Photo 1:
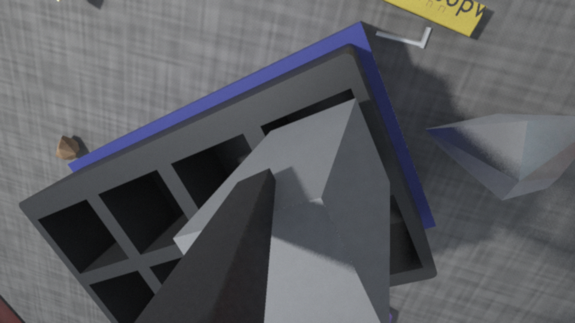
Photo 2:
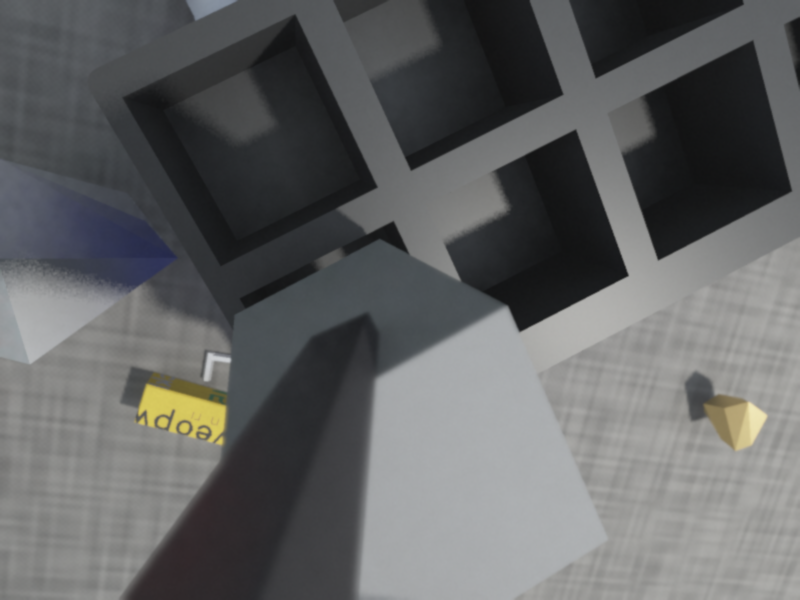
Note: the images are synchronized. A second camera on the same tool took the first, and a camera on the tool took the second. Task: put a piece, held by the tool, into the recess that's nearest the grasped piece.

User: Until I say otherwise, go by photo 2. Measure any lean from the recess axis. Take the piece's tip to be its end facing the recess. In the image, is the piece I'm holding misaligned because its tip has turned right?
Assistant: No
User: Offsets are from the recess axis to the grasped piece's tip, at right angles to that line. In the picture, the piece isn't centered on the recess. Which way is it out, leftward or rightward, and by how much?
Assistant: Leftward, 3.6 mm
